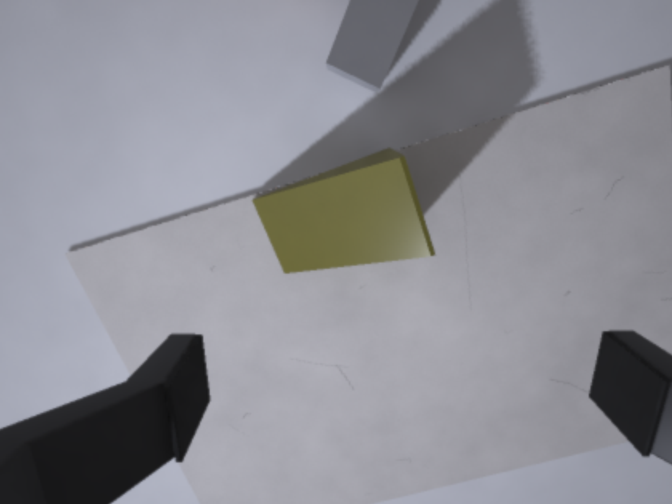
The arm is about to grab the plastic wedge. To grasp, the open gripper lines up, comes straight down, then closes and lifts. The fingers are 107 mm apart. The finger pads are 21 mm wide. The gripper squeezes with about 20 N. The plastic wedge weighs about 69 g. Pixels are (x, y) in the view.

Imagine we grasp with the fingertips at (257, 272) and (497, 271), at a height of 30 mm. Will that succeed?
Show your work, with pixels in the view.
Way in: clear.
The fingers overlap it by 13 mm from their tips.
They meet a corner or a slope.
That's too steep for friction to hold.
Answer: No
